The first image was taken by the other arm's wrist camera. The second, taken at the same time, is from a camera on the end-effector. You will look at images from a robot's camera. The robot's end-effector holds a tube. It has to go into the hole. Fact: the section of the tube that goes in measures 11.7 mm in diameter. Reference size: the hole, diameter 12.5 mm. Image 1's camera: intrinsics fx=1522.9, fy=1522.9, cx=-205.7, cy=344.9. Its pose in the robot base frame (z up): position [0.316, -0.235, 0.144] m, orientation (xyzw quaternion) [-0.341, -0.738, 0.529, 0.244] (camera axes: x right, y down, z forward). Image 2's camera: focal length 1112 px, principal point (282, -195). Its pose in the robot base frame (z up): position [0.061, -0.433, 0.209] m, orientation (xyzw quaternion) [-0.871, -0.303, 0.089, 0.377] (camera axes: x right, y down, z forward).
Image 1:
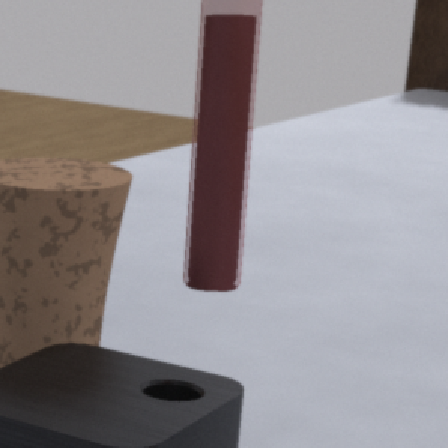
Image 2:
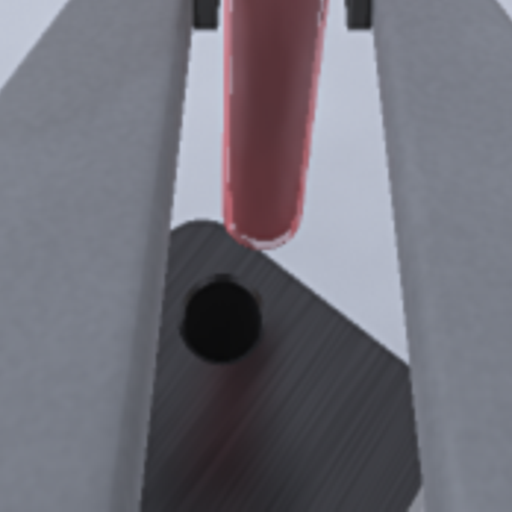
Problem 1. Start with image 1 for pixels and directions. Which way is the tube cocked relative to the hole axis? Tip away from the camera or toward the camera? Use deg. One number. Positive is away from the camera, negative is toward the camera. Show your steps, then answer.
If it were straight, the tube would be seen about 74° from end-on
It's seen about 76° from end-on
Its upper end leans 76 - 74 = 2° away from the camera, so its tip points toward the camera
So: -2

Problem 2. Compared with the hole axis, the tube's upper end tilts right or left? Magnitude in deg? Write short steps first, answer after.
Tip at (211, 285)
50 mm back along its center line: (228, 46)
If it were straight, that would be at (233, 47)
The difference has a component of 4.6 px left
At about 5.14 px/mm, that's 4.6 / 5.14 = 0.9 mm
Its upper end leans asin(0.9 / 50) = 1° that way, so its tip points right
So: 1 deg left

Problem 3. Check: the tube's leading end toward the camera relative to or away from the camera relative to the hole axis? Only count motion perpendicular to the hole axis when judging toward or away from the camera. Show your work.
Image 1: tip at (211, 285), hole at (172, 390)
Image 2: tip at (262, 213), hole at (222, 318)
Let g be the gap along the axis, d the offset away from image 1's camera, and s the offset to the right in image 1
s ≈ 6.2 mm
In image 1 it looks 22.8 mm out along the axis: 0.94 g + 0.34 d = 22.8
In image 2 it looks 4.3 mm across the axis (right is positive): -0.99 d + 0.14 s = 4.3
Solving: g = 25.5 mm, d = -3.5 mm
So: Toward
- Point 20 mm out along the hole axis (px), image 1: (179, 303)
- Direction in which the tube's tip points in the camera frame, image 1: [0.01, 0.96, 0.29]
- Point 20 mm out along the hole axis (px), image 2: (227, 265)
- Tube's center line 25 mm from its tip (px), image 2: (267, 128)
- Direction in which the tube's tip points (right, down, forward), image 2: [-0.04, 0.70, 0.71]
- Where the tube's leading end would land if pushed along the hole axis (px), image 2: (252, 284)
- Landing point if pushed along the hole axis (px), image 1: (201, 398)
